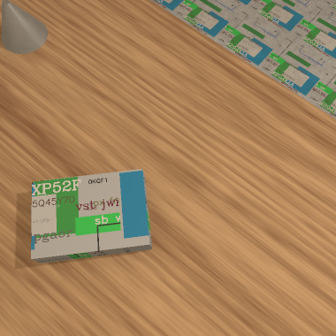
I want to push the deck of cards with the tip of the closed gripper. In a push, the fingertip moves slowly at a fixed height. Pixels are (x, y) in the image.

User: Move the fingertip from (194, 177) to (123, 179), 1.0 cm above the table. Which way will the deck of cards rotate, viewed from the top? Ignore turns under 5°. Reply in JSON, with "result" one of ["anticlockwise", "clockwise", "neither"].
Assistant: {"result": "anticlockwise"}

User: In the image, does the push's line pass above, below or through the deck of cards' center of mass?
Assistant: Above it

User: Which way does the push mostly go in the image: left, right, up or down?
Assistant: left
